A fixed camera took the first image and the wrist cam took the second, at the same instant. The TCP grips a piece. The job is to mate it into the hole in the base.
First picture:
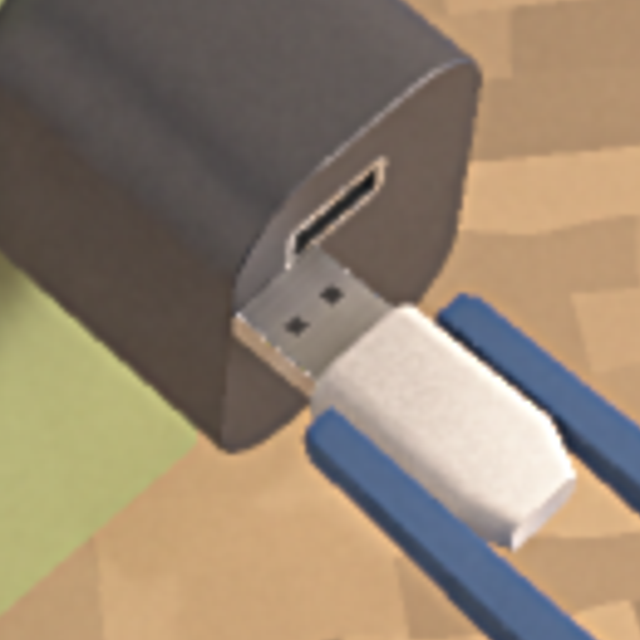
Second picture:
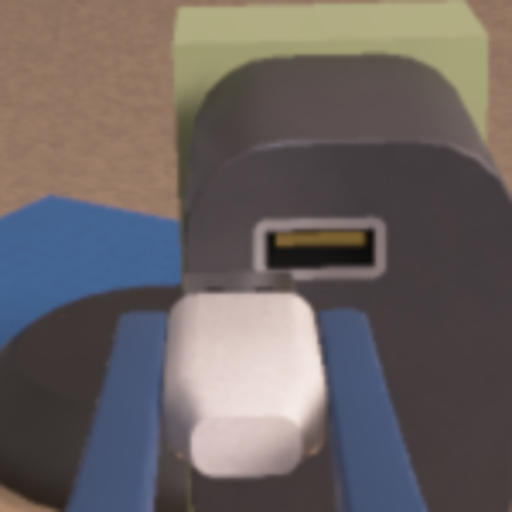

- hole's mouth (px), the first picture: (335, 211)
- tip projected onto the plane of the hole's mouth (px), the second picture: (238, 289)
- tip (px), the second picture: (238, 290)
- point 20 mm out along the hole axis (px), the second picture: (331, 323)

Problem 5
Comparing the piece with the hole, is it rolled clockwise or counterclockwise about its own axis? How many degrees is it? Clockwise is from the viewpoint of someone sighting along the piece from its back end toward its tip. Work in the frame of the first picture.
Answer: clockwise, 1 deg
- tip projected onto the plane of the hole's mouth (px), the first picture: (271, 286)
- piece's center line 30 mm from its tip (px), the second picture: (244, 408)
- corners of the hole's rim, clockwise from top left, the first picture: (294, 235), (377, 164), (374, 187), (292, 258)
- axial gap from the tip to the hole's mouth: 0 mm
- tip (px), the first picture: (273, 288)

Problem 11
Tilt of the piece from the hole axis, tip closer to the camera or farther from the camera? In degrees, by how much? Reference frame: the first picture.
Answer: farther, 1 deg

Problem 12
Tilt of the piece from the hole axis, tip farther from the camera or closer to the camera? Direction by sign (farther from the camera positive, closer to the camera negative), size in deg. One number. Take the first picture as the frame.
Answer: 1
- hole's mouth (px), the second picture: (320, 248)
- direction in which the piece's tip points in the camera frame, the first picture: [-0.71, -0.60, 0.36]

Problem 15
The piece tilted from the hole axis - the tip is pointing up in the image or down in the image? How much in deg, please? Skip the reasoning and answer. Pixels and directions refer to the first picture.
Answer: down, 1 deg

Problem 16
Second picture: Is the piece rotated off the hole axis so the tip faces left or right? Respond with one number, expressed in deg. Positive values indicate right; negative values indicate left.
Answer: -1

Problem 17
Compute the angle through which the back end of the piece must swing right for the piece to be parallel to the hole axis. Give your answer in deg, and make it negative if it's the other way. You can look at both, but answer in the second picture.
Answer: -1
